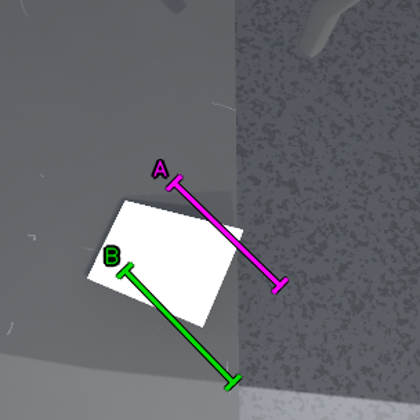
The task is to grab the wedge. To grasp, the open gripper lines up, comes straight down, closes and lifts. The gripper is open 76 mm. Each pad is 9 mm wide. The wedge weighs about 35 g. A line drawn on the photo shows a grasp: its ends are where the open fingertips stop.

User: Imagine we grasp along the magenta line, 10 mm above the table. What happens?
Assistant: It slips out as the fingers close.
